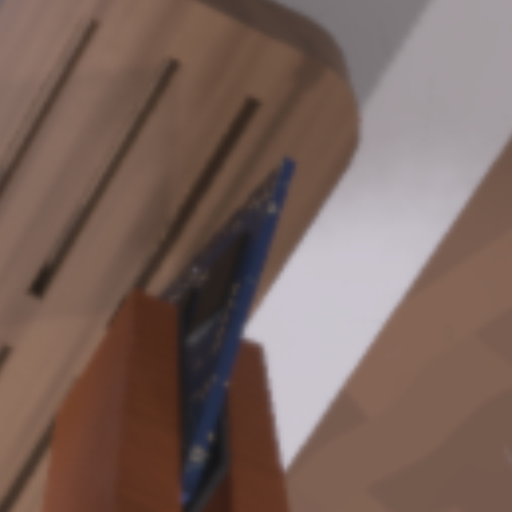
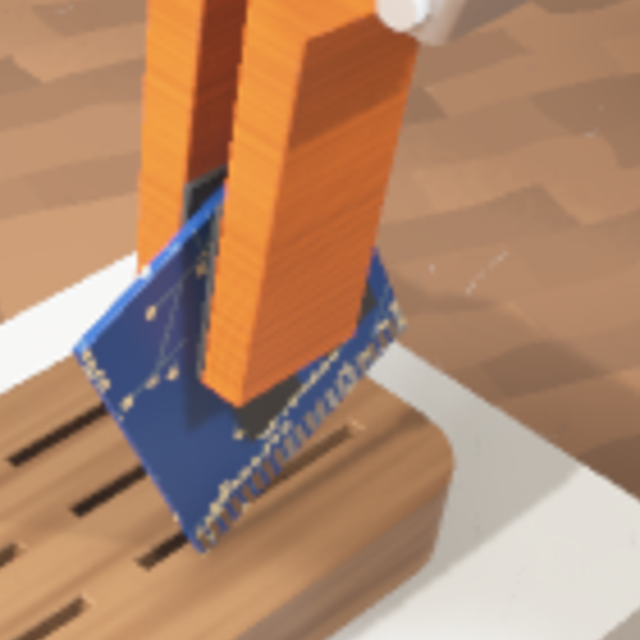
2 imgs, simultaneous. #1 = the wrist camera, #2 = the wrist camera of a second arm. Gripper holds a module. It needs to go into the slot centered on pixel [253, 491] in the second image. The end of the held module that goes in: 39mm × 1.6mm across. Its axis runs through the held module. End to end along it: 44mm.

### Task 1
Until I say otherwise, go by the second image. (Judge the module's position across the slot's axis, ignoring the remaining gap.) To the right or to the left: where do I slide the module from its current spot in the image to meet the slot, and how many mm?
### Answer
To the left, 5.1 mm
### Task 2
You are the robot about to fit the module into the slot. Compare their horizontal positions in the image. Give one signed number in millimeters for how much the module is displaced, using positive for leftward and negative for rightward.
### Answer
-5.1 mm
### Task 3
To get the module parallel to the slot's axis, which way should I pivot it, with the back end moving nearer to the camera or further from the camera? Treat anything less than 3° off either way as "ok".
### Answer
Further
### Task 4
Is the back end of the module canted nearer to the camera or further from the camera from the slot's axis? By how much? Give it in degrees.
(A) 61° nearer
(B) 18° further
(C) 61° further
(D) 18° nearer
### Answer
D
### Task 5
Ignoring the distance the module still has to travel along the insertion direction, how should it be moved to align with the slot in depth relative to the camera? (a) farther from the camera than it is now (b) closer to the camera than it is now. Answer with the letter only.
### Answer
b
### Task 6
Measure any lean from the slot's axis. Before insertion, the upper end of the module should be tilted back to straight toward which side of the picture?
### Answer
Right
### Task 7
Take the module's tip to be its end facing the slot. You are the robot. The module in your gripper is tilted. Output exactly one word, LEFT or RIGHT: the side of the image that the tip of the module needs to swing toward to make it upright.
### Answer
LEFT
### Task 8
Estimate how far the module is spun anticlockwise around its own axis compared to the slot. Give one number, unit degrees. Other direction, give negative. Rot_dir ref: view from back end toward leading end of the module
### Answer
0
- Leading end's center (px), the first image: (220, 235)
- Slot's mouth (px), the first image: (181, 218)
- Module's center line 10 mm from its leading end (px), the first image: (198, 299)
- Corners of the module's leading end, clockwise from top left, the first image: (285, 155), (296, 161), (163, 306), (153, 300)
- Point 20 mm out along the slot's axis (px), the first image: (184, 305)
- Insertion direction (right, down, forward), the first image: [-0.02, -0.32, 0.95]
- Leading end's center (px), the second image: (302, 437)
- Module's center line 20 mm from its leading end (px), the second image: (258, 346)
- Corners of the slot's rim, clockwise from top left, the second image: (135, 559), (350, 420), (361, 428), (147, 568)
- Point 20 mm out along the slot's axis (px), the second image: (270, 370)
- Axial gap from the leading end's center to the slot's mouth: 8.6 mm
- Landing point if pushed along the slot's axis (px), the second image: (294, 487)
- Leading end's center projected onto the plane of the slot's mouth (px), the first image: (218, 200)
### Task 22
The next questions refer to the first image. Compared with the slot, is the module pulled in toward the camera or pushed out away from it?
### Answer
Pulled in
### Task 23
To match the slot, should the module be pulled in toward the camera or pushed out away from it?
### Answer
Pushed out
